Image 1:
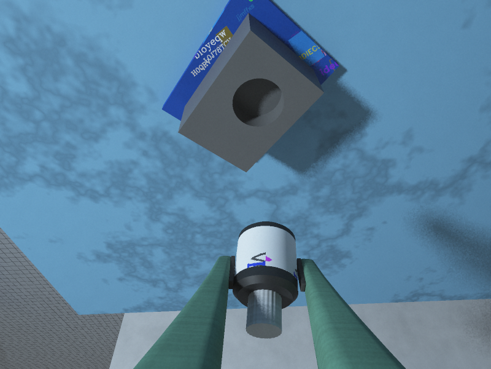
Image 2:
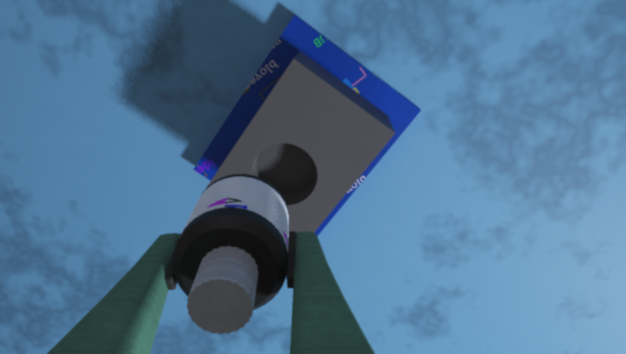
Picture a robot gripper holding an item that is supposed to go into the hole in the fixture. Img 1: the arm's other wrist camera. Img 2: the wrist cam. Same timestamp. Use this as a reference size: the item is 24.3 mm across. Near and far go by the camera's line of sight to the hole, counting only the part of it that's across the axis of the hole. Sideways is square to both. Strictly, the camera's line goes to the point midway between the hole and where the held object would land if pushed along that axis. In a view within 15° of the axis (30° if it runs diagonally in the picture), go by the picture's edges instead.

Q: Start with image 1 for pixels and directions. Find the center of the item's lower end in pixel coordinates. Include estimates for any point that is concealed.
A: (266, 237)

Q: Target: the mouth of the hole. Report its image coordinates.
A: (258, 103)

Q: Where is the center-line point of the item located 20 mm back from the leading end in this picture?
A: (265, 277)

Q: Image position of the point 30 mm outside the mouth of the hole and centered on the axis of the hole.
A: (261, 131)

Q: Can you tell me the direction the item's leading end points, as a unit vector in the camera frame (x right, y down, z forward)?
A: [0.07, -0.68, 0.73]

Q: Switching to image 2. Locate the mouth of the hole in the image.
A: (284, 175)

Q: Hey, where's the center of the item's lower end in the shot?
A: (243, 213)

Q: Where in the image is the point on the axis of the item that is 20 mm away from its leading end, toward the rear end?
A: (234, 251)

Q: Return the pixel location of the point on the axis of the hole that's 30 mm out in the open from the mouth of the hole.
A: (275, 201)

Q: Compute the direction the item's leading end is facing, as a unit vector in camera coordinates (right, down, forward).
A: [-0.04, -0.35, 0.94]

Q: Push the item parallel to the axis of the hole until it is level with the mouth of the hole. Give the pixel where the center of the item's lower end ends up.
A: (281, 132)

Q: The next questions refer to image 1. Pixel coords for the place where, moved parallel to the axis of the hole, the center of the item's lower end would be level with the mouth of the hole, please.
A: (257, 133)

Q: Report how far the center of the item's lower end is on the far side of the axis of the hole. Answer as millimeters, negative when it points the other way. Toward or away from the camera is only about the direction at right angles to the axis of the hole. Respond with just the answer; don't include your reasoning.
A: 19.8

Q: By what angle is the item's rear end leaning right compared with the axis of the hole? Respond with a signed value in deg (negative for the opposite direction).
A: -6

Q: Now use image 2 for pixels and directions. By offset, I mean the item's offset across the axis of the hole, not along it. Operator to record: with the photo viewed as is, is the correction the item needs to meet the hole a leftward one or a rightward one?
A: Rightward

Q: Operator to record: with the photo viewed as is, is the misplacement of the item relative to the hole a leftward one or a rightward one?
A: Leftward
